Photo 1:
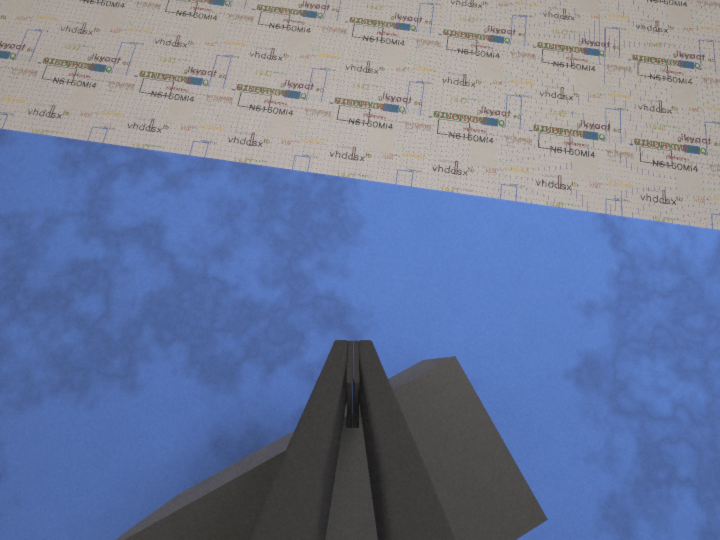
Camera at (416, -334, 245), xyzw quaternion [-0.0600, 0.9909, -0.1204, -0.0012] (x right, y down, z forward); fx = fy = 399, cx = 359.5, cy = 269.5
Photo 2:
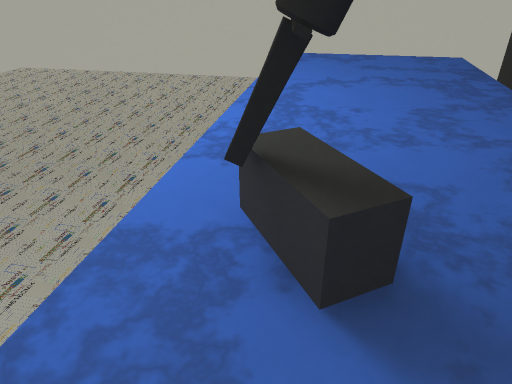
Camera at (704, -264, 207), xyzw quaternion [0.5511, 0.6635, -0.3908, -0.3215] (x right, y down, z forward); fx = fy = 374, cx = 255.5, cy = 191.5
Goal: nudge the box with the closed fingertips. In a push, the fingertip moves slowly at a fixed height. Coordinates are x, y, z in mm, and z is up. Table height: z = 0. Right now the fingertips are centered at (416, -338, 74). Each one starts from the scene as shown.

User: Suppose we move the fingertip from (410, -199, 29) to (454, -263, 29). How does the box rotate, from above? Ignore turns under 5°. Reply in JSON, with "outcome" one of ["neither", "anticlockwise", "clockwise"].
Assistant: {"outcome": "clockwise"}

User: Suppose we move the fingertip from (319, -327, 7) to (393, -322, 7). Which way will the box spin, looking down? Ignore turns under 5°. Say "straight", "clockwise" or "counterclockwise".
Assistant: counterclockwise

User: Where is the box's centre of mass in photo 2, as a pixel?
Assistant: (307, 202)
